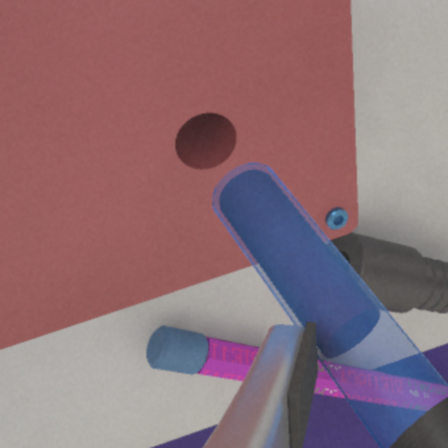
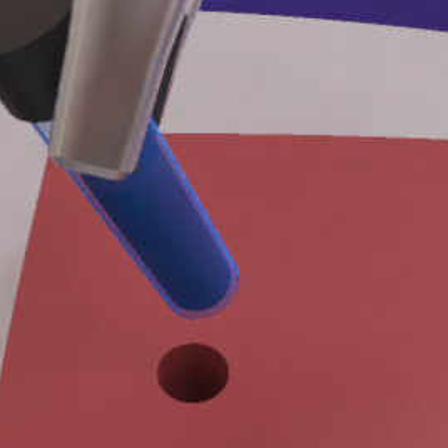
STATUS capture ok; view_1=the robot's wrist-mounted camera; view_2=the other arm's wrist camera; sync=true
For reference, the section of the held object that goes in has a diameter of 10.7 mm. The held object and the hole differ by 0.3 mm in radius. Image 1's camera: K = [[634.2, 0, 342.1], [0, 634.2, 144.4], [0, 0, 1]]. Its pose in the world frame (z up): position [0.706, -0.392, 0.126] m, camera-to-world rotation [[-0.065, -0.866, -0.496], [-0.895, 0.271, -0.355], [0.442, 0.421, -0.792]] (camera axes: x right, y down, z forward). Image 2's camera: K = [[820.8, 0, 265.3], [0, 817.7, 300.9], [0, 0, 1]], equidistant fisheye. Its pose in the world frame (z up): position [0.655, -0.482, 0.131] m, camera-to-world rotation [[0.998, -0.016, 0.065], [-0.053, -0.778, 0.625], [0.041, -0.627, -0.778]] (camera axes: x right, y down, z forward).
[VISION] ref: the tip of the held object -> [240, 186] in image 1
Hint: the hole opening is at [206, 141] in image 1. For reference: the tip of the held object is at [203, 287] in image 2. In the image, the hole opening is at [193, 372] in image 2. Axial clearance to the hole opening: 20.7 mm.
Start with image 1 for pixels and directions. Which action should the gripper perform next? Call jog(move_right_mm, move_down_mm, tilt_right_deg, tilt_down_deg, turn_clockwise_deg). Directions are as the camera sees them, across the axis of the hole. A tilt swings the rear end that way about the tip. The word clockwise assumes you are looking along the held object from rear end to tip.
jog(0.2, 2.0, -10, -17, 0)
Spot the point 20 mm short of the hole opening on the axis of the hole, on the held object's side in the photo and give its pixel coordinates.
[241, 195]
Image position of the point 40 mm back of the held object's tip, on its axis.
[405, 404]
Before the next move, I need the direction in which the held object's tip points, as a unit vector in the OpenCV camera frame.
[-0.58, -0.61, 0.54]
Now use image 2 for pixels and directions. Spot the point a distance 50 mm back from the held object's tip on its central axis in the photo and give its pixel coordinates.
[30, 22]
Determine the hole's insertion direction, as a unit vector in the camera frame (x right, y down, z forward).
[-0.04, 0.63, 0.78]
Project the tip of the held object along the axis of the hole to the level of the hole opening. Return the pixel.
[205, 372]
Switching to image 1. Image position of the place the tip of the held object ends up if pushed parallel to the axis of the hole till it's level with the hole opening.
[204, 132]
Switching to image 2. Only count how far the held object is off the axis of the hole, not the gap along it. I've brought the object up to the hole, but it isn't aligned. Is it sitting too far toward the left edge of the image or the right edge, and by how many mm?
The right edge, 2.0 mm
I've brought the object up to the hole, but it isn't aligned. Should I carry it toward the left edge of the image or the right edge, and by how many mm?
The left edge, 2.0 mm
